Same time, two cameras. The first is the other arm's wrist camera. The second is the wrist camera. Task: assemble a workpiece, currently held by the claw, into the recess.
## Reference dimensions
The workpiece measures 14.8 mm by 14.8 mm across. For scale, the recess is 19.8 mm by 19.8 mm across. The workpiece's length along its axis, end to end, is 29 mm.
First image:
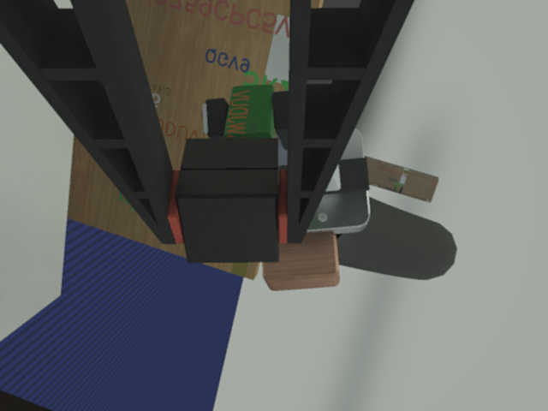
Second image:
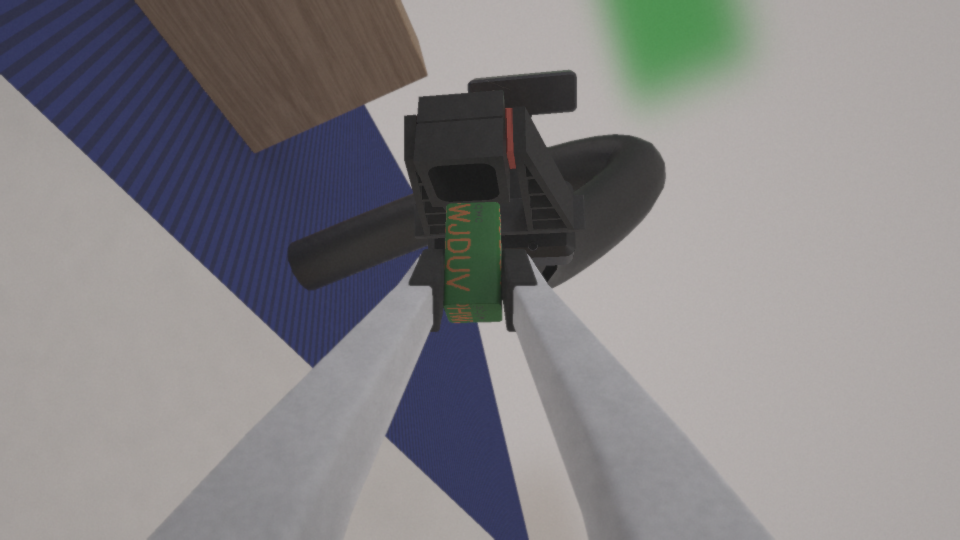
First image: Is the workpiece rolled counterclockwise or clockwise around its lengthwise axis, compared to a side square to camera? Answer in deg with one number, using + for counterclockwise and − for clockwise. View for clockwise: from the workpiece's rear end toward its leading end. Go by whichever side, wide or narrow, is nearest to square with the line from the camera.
-10.9
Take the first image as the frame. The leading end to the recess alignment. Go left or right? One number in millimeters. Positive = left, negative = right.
4
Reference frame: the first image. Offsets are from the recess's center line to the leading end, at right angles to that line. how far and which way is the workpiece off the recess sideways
4 mm right
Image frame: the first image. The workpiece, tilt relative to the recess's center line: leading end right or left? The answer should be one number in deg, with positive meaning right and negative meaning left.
-1.2
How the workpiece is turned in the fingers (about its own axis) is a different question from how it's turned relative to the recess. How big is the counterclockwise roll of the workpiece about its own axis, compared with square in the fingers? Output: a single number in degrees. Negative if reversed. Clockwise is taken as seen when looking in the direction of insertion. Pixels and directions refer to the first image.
3.8
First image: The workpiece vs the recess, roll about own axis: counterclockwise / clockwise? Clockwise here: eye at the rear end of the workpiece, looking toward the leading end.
clockwise
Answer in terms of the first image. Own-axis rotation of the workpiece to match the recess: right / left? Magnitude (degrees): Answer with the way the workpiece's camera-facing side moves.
right, 3.6°
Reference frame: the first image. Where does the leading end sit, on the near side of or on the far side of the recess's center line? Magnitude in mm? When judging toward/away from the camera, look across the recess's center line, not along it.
far side, 2 mm
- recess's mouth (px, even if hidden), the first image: x=235, y=173
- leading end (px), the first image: x=249, y=153
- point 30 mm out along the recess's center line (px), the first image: x=240, y=115
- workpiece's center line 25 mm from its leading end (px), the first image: x=253, y=110
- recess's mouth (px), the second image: x=464, y=183
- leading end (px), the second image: x=474, y=216
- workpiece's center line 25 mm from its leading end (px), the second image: x=474, y=297
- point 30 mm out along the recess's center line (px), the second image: x=461, y=276
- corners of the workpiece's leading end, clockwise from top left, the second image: x=445, y=203, x=499, y=201, x=501, y=227, x=451, y=229
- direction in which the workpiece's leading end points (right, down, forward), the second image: [0.00, -0.91, 0.41]
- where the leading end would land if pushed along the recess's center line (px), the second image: x=475, y=178
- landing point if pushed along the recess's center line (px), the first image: x=247, y=179
